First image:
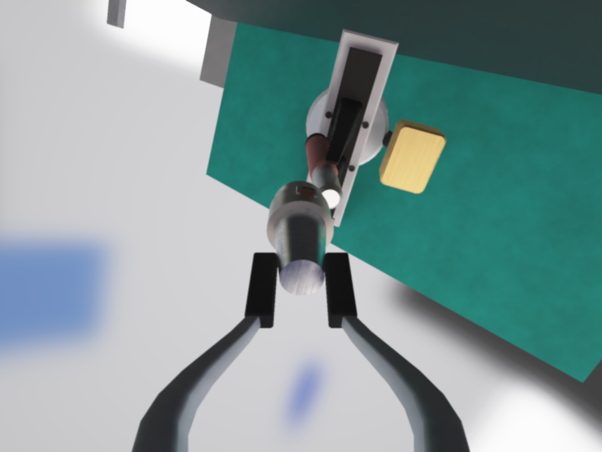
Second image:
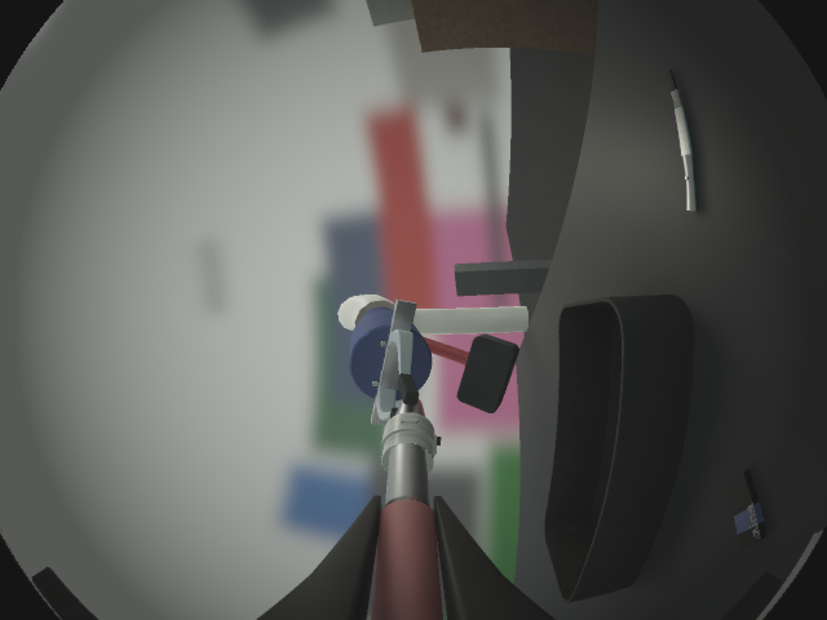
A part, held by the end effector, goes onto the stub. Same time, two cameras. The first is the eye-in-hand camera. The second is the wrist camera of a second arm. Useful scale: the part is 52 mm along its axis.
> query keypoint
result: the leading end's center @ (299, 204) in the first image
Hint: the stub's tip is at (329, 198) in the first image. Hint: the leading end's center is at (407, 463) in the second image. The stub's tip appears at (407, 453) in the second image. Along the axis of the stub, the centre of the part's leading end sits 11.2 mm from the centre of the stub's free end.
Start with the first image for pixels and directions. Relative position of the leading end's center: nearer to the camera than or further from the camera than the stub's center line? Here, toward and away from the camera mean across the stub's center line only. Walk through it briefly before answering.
The first image: leading end at (299, 204), stub at (329, 198)
The second image: leading end at (407, 463), stub at (407, 453)
Let g be the gap along the axis, d the offset away from the first image's camera, and s the offset to the right in the first image
s ≈ -14.2 mm
In the first image it looks -0.7 mm out along the axis: 0.47 g + 0.88 d + 0.09 s = -0.7
In the second image it looks -4.5 mm out along the axis: 0.64 g + 0.27 d + 0.72 s = -4.5
Solving: g = 11.2 mm, d = -5.3 mm
=> nearer

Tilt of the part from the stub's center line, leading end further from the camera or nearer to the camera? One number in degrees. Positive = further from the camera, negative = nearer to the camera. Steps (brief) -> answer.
If it were straight, the part would be seen about 28° from end-on
It's seen about 26° from end-on
Its back end leans 28 - 26 = 2° nearer to the camera, so its leading end points further from the camera
=> 2
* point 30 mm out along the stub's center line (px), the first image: (337, 232)
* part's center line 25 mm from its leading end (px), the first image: (300, 233)
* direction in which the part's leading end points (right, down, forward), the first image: [-0.02, -0.49, 0.87]
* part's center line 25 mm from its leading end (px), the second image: (409, 432)
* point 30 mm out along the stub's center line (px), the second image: (408, 412)
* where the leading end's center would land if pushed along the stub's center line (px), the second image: (407, 480)
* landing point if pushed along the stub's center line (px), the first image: (298, 193)

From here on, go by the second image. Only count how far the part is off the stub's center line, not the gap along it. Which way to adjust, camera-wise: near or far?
Near.

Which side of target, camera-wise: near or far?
Far.
